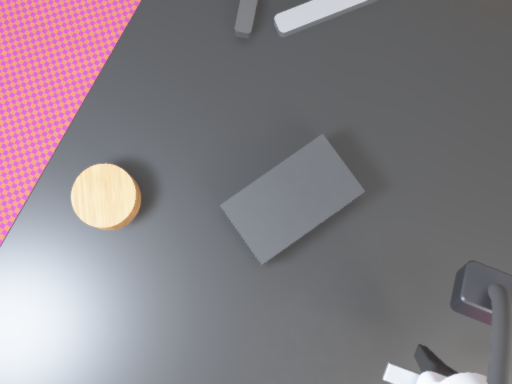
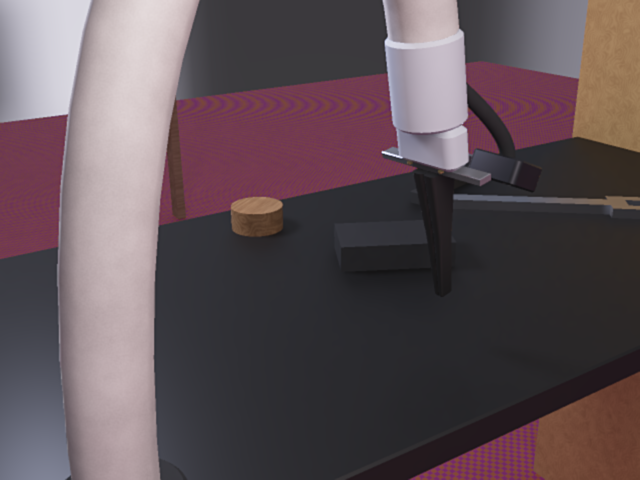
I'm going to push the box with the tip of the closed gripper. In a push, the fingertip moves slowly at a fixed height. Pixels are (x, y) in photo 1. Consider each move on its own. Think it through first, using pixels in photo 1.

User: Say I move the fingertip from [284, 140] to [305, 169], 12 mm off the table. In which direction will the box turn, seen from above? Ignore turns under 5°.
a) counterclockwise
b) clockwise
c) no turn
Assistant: Center of mass: [291, 200]
Looking along the push, its line passes 31 mm left of the center of mass.
Pushing on the left turns it clockwise.
Answer: b

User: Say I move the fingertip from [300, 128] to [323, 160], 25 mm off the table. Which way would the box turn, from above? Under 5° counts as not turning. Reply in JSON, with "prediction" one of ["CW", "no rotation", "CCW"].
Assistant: Center of mass: [291, 200]
Looking along the push, its line passes 49 mm left of the center of mass.
Pushing on the left turns it clockwise.
Answer: {"prediction": "CW"}
